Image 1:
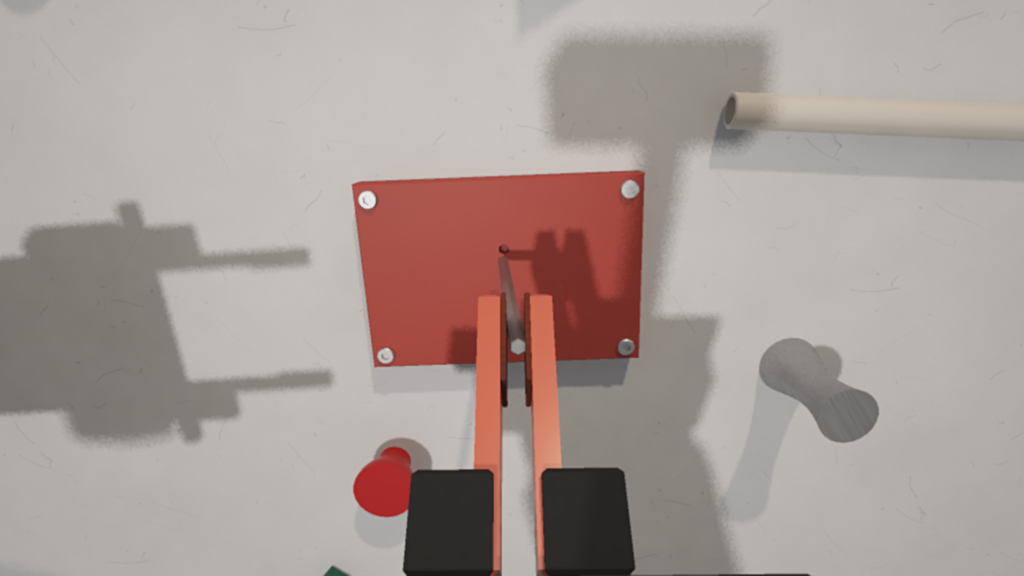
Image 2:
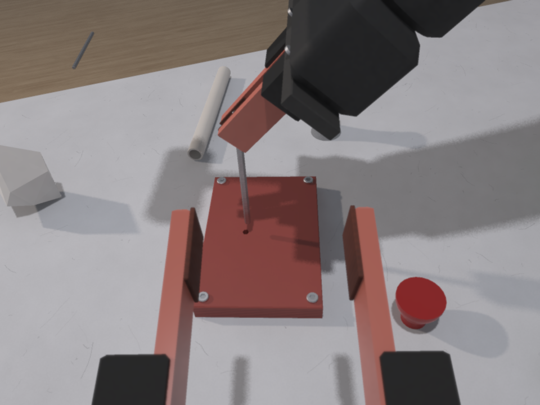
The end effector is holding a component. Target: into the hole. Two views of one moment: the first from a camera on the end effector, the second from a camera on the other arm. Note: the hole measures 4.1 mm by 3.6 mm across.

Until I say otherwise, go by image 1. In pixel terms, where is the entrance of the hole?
[503, 249]
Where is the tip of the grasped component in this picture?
[502, 261]
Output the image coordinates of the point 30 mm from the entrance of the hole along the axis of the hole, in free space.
[502, 270]
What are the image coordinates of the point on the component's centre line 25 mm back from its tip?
[506, 280]
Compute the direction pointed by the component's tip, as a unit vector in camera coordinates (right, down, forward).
[-0.06, -0.29, 0.96]
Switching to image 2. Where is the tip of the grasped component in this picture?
[247, 222]
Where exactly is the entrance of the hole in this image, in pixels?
[245, 231]
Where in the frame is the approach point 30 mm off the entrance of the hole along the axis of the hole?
[241, 197]
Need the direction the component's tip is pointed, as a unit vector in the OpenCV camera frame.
[0.04, 0.73, 0.68]
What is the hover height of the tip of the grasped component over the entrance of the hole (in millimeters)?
9
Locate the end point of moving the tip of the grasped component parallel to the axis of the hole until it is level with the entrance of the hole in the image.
[249, 232]
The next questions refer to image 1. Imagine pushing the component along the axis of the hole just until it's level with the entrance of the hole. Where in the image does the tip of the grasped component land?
[503, 254]
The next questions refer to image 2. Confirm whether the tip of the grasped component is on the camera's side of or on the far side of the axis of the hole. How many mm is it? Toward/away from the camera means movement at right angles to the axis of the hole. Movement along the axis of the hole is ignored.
1 mm to the camera's side
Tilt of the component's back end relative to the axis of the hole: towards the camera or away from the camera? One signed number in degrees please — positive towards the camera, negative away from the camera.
-3.4
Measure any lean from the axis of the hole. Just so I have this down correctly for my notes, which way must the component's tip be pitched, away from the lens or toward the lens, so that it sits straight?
Away
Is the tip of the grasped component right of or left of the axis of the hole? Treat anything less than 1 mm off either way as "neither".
right
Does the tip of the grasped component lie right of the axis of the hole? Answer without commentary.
yes
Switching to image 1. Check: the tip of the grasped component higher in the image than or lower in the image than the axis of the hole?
lower
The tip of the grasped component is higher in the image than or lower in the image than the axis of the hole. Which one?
lower
